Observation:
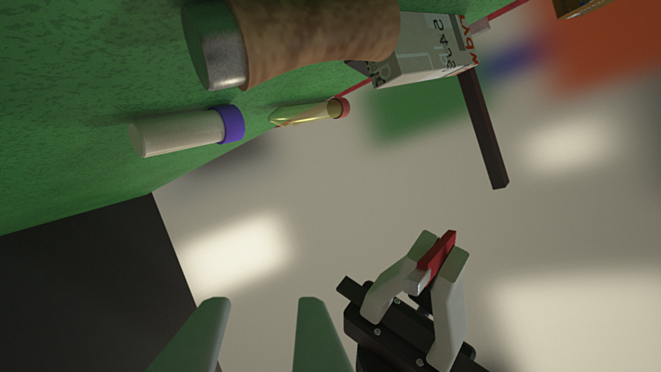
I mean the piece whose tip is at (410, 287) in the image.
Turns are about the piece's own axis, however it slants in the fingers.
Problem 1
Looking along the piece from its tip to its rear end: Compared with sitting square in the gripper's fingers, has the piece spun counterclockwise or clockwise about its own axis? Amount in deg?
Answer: counterclockwise, 19°
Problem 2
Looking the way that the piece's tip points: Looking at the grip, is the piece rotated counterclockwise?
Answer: no
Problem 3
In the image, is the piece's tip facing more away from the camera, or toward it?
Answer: toward
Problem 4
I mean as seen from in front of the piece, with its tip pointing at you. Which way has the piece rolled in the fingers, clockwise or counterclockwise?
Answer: counterclockwise
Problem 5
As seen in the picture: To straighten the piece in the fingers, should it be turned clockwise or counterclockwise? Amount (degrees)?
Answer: clockwise, 19°
